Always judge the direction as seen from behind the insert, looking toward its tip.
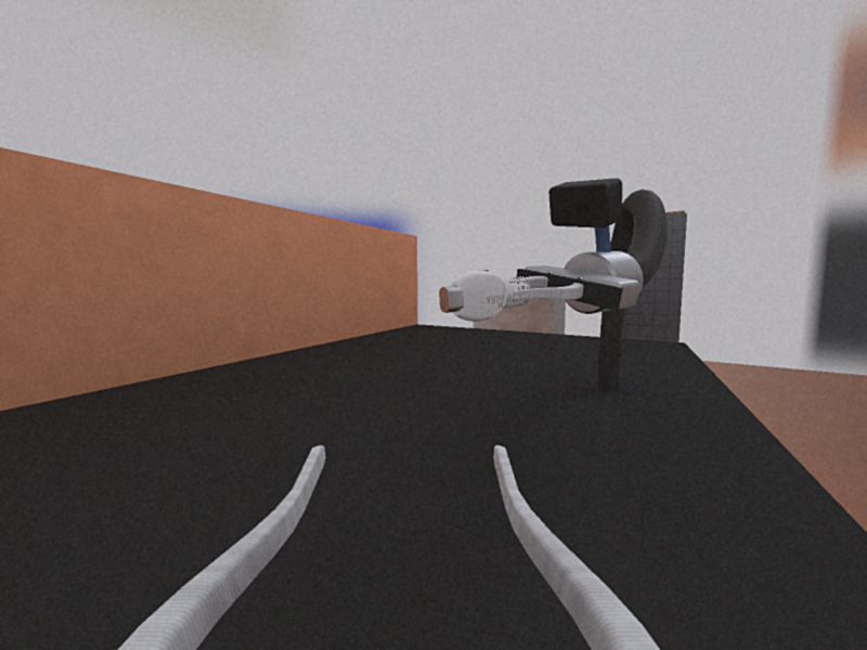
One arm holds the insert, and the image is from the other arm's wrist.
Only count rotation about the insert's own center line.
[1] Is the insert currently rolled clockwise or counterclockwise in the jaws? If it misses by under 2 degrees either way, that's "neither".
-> Clockwise
